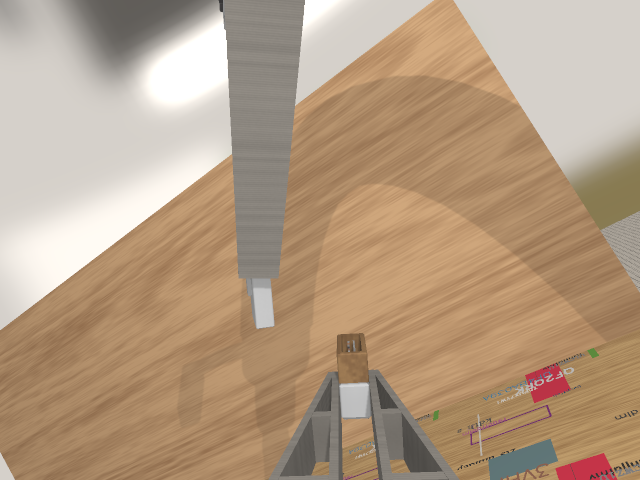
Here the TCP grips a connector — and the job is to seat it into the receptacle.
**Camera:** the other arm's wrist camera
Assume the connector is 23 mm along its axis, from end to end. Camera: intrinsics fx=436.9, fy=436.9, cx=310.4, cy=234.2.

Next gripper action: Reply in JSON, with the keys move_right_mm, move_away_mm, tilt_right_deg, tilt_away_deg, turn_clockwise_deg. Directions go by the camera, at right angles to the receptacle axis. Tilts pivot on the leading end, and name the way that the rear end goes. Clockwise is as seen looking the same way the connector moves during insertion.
{"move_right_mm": 31.4, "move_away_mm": -4.6, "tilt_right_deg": 0, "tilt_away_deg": 0, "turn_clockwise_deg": 16}

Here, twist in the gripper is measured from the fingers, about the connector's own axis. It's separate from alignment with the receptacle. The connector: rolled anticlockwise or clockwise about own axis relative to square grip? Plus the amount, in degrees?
Anticlockwise, 3°

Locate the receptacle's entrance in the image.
(351, 342)

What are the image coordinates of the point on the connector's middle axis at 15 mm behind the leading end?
(259, 281)

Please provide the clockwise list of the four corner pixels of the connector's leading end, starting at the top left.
(252, 316), (269, 314), (275, 326), (256, 329)

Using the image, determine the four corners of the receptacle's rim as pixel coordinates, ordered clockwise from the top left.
(341, 335), (359, 334), (362, 351), (341, 352)

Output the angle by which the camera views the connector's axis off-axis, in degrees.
74°

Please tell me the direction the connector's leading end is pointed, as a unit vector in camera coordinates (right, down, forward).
[0.08, 0.99, 0.10]

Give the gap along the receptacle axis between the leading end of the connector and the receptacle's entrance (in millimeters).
9 mm

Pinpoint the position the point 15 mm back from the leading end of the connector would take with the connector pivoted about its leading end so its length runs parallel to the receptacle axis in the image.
(259, 281)

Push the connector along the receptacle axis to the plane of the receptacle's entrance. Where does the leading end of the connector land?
(265, 346)
